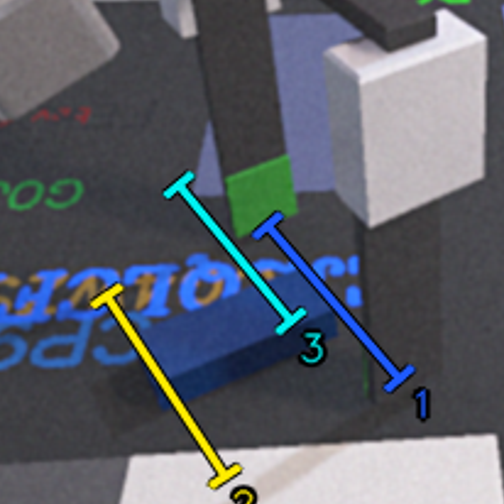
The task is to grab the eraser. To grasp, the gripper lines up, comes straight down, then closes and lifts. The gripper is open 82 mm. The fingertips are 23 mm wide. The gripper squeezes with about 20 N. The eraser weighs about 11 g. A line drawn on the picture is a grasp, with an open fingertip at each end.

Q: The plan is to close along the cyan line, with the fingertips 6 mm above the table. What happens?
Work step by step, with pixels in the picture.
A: Open fingertips: (178, 184) and (291, 321)
Way in: a finger hits the eraser at (323, 295).
Answer: A finger hits the eraser on the way in.
